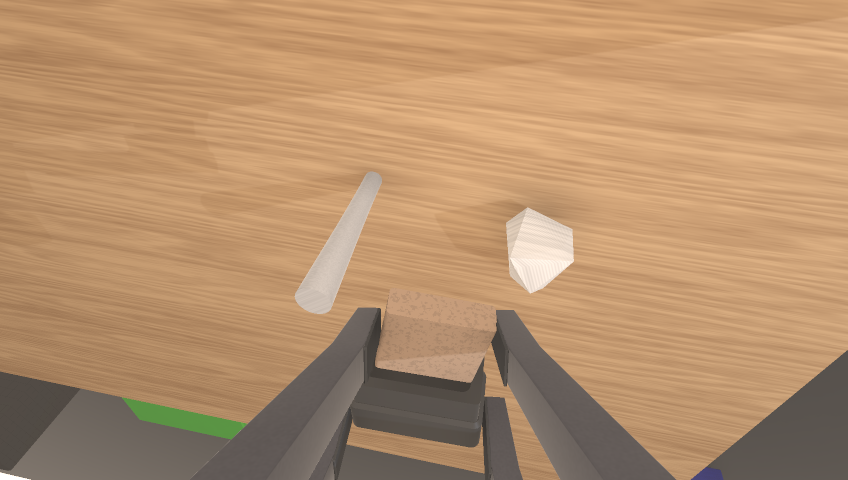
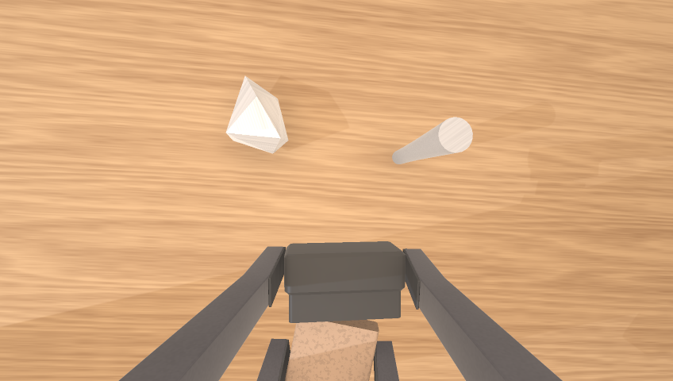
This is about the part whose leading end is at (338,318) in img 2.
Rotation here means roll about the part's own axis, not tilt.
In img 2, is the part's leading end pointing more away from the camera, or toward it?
Toward

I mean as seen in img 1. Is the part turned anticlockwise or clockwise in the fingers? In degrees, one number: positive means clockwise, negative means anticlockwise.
+2
